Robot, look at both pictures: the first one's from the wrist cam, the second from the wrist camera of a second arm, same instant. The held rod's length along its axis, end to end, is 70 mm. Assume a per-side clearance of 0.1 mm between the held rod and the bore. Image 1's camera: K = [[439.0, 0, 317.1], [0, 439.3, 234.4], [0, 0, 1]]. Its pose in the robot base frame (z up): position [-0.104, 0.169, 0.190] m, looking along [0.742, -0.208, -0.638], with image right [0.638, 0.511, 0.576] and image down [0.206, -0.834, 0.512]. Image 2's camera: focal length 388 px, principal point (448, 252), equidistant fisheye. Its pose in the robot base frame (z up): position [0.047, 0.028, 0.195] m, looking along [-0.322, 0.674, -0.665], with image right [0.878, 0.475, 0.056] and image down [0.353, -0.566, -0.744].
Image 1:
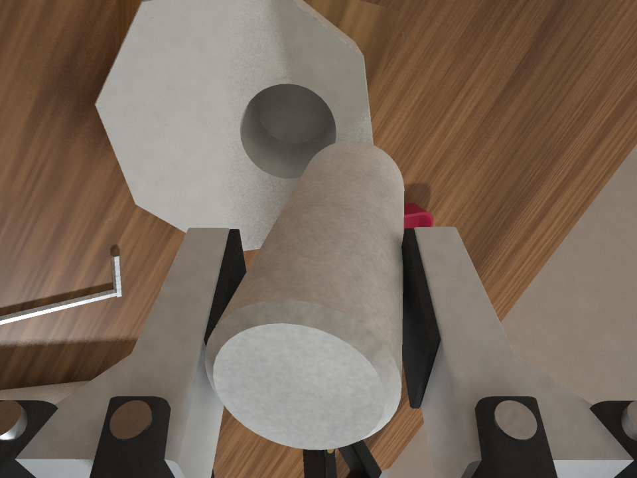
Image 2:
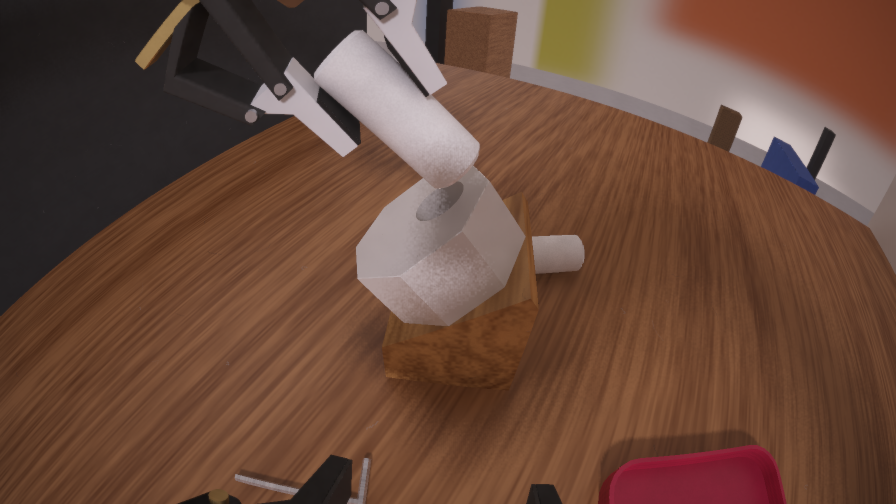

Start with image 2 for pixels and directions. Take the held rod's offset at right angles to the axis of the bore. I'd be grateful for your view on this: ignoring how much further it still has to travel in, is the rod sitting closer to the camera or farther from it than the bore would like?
closer
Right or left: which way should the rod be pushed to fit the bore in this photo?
It should be pushed to the left.
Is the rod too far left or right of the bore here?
right
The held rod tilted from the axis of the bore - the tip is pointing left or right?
right
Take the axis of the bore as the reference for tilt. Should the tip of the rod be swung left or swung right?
It should be swung left.
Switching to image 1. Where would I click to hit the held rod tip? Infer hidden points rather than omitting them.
(352, 187)
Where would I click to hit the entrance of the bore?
(288, 133)
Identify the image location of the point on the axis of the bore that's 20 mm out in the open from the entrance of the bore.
(282, 157)
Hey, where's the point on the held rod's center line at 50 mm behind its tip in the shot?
(321, 300)
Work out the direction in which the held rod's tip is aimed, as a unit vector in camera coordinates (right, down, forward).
[0.18, -0.48, 0.86]
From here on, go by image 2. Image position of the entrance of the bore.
(439, 200)
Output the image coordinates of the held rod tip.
(458, 167)
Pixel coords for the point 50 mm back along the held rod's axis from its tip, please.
(371, 85)
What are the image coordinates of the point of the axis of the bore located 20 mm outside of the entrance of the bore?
(414, 168)
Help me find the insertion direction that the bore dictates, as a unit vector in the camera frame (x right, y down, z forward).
[0.55, 0.66, 0.51]
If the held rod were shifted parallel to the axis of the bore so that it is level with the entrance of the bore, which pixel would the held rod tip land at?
(474, 190)
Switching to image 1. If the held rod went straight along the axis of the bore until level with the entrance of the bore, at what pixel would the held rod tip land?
(350, 169)
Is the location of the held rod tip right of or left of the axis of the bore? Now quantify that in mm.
right, 17.9 mm
